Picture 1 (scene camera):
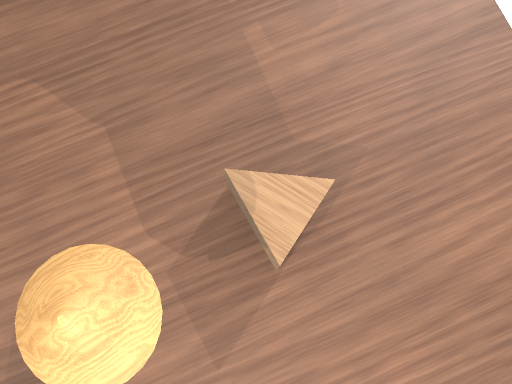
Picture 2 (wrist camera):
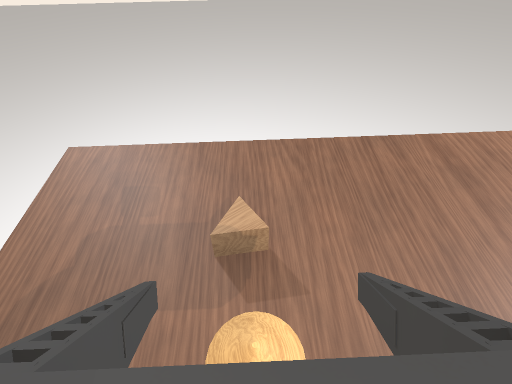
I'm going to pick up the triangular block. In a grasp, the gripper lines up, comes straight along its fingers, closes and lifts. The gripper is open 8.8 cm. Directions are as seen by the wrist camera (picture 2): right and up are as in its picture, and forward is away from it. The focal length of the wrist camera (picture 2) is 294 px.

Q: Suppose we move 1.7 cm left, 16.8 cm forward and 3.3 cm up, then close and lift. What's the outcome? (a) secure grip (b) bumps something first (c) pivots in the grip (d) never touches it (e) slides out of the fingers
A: e
